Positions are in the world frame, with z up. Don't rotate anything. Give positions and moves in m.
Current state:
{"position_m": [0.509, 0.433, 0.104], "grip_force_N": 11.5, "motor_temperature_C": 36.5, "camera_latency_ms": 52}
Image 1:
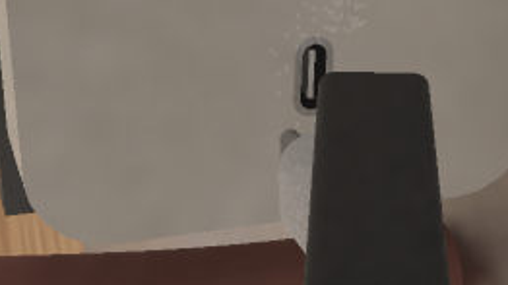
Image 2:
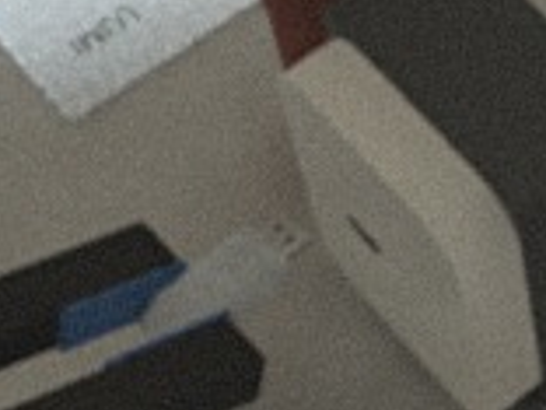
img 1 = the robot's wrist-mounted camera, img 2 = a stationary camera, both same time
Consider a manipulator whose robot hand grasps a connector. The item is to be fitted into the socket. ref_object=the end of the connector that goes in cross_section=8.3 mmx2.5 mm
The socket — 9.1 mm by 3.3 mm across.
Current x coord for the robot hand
0.509 m
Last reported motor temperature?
36.5 C
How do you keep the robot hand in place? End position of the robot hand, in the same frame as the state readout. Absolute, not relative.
[0.509, 0.433, 0.104]
